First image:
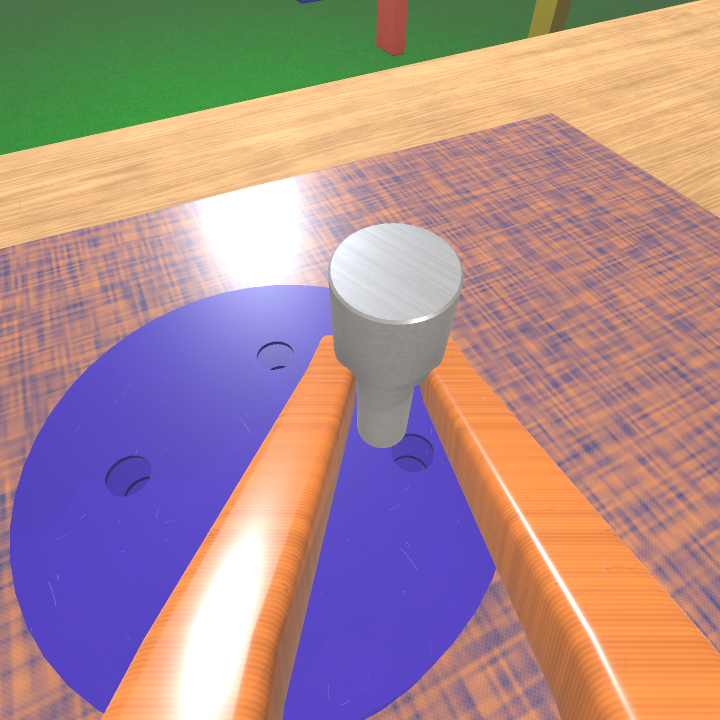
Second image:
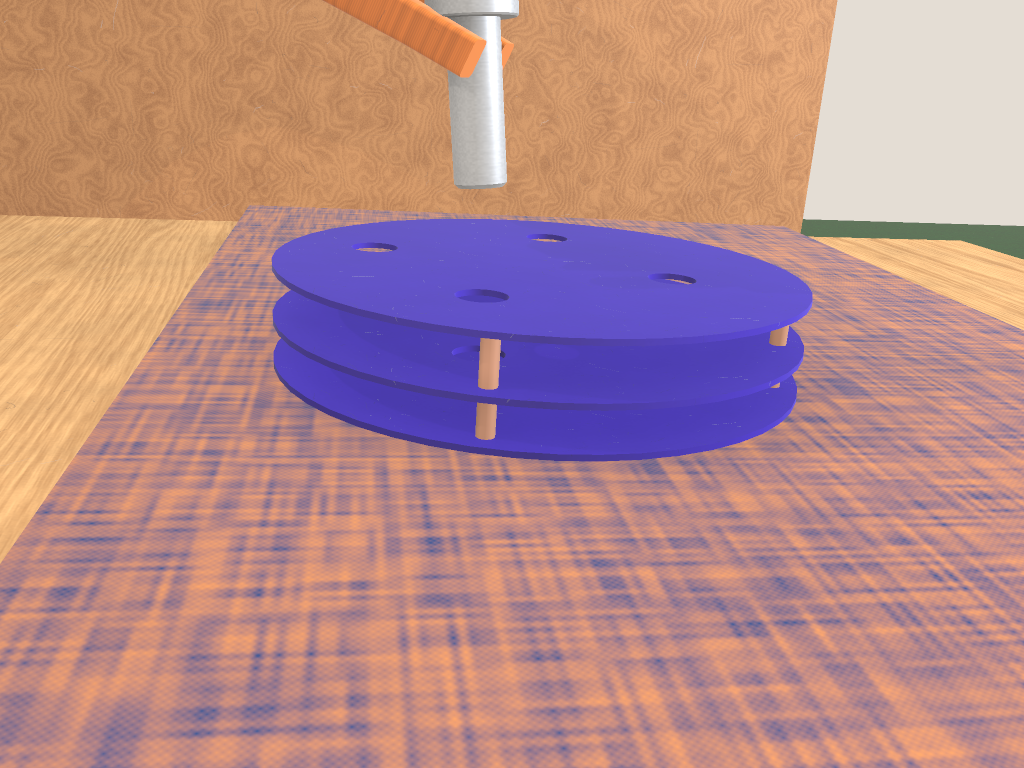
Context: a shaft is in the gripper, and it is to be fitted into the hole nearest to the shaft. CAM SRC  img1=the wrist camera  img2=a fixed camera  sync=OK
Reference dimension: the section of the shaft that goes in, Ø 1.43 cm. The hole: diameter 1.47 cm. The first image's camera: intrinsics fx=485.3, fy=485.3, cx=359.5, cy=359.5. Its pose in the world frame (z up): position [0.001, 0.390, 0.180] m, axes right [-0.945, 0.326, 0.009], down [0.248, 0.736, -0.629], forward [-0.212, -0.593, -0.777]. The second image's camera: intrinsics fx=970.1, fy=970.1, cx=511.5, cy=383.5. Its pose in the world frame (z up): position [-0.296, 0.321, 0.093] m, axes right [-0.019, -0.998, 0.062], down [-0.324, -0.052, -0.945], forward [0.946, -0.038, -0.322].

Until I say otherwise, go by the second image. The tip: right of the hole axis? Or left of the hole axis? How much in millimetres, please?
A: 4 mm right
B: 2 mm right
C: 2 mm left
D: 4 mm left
C

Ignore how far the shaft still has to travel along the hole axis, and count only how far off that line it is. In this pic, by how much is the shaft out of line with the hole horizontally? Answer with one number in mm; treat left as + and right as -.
+2 mm

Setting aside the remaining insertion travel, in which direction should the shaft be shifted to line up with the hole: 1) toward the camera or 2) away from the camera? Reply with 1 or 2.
1

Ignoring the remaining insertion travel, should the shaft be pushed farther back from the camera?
No.

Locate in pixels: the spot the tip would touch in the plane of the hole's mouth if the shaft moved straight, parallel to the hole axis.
(475, 283)

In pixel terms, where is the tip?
(480, 187)

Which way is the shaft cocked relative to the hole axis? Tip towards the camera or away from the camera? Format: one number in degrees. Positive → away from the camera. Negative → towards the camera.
-3

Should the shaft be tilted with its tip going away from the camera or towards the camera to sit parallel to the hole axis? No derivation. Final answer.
Away

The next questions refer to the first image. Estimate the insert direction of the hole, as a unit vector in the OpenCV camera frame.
[-0.01, 0.63, 0.78]

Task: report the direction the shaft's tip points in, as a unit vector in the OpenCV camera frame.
[0.00, 0.54, 0.84]

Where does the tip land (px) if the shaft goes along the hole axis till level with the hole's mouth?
(378, 468)

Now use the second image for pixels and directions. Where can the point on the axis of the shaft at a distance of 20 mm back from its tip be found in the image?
(477, 110)

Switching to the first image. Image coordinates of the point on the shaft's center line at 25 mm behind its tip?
(385, 383)

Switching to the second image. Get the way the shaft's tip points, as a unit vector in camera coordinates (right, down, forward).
[0.04, 0.96, 0.28]

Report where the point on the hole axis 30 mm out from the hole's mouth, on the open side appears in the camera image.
(487, 181)

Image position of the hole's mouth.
(481, 295)

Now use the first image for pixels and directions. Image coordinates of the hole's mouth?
(412, 452)

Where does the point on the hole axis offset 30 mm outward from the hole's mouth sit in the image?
(422, 403)

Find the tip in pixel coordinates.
(381, 426)

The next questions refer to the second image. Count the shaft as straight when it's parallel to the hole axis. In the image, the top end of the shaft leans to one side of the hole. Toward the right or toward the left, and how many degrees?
Toward the left, 6°

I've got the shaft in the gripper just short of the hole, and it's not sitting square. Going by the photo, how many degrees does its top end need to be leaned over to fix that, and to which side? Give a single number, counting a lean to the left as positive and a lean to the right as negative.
-6°

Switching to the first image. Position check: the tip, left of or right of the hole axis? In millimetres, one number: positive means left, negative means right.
11

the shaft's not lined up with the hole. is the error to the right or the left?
to the left

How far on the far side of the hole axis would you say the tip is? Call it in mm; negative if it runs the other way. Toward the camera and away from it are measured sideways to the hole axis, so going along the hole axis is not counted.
-8

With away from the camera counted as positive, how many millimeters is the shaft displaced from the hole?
-8 mm
